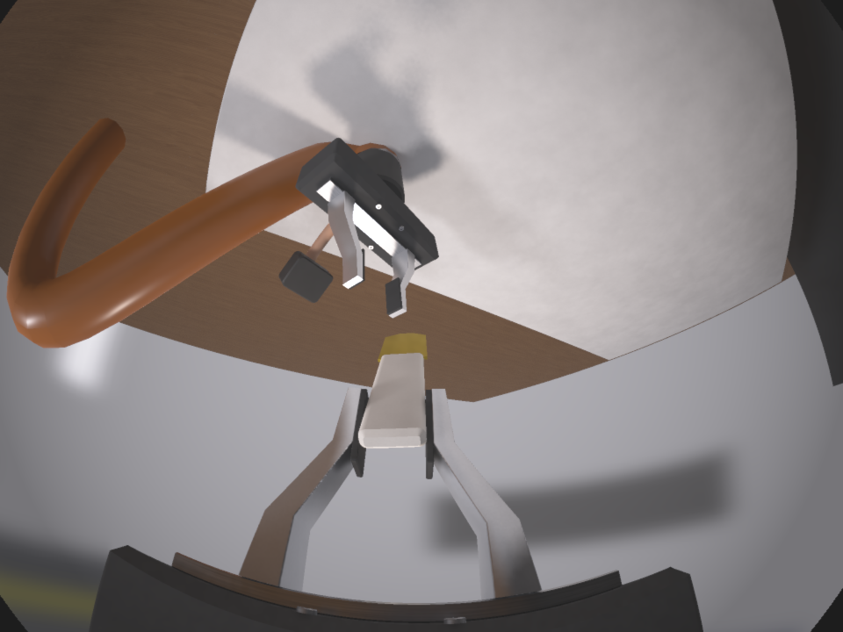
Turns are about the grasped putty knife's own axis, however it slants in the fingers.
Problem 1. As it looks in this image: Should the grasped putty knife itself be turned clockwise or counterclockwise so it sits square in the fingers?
clockwise

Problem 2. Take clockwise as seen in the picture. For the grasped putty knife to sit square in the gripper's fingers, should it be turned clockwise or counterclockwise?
clockwise

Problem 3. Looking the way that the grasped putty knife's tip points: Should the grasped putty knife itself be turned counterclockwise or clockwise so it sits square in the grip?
clockwise
